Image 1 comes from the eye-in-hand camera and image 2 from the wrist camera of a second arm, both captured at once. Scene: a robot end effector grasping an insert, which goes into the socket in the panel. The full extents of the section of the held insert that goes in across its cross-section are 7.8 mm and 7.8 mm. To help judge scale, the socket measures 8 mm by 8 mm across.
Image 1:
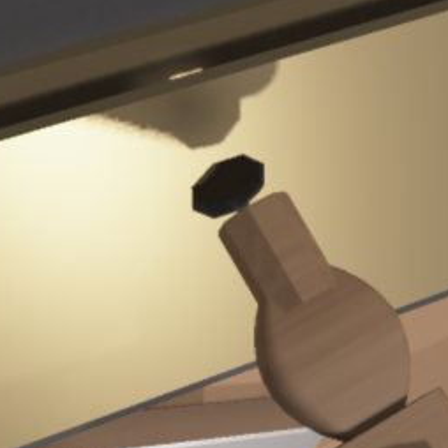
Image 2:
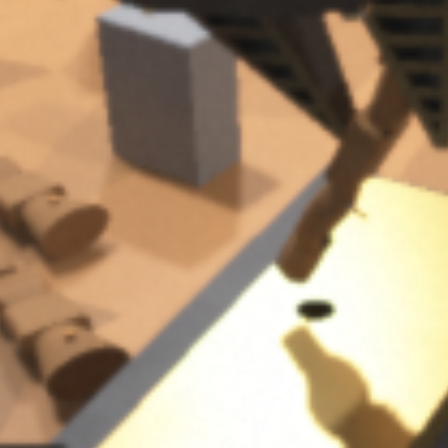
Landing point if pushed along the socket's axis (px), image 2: (292, 306)
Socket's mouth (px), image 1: (228, 187)
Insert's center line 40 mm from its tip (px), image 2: (388, 109)
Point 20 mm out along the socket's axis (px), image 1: (309, 322)
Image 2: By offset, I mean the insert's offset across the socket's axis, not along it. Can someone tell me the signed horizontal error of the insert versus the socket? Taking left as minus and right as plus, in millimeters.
-4.7 mm
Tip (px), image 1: (250, 211)
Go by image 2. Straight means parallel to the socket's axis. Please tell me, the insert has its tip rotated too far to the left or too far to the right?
Too far to the left.
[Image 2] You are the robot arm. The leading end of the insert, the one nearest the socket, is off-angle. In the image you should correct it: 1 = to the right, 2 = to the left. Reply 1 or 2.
1
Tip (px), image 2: (292, 272)
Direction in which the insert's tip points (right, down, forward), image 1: [-0.50, -0.86, -0.04]
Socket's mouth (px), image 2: (315, 309)
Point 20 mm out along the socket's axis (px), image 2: (315, 222)
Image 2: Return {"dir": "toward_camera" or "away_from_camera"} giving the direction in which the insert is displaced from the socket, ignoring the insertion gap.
{"dir": "away_from_camera"}
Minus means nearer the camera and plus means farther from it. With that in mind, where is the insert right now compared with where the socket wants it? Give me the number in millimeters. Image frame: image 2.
+1.3 mm
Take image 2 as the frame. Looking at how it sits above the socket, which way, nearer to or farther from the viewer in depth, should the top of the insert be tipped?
Away from the viewer
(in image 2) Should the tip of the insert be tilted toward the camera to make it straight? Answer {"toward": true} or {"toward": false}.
{"toward": true}
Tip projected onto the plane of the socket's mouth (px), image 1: (218, 158)
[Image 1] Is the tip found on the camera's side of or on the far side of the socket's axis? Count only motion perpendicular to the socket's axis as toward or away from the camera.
Camera's side
